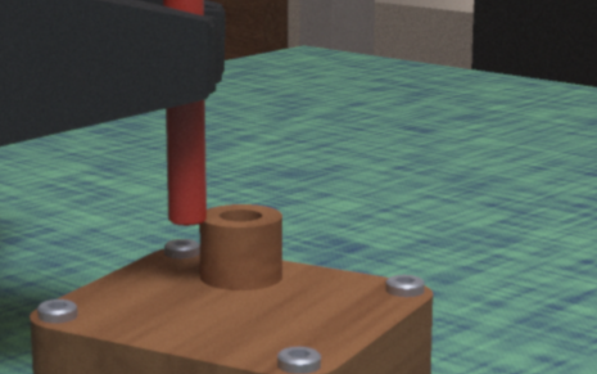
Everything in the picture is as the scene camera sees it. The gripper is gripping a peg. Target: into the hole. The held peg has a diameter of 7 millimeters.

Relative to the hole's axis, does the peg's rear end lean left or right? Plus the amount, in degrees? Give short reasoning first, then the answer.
Bottom at (187,221)
30 mm back along its center line: (184,56)
If it were straight, that would be at (184,56)
The difference has a component of 0.3 px left
At about 5.71 px/mm, that's 0.3 / 5.71 = 0.1 mm
Its rear end leans asin(0.1 / 30) = 0° that way
Answer: 0°
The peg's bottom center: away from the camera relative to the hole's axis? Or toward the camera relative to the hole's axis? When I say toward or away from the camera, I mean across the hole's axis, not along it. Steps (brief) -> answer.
Bottom at (187,221), hole at (240,215)
Gap along the axis ≈ 0.2 mm
Pushed straight in, it lands at (187,222)
Its miss has a component of 5.9 px toward the camera
Scale that way ≈ 1.54 px/mm
Offset = 5.9 / 1.54 = 3.8 mm
Answer: toward
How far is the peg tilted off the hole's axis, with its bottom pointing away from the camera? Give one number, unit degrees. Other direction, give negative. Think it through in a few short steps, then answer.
Bottom at (187,221)
30 mm back along its center line: (184,56)
If it were straight, that would be at (184,56)
The difference has a component of 0.0 px away from the camera
At about 1.0 px/mm, that's 0.0 / 1.0 = 0.0 mm
Its rear end leans asin(0.0 / 30) = 0° that way
Answer: 0
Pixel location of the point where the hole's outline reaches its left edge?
(218,215)
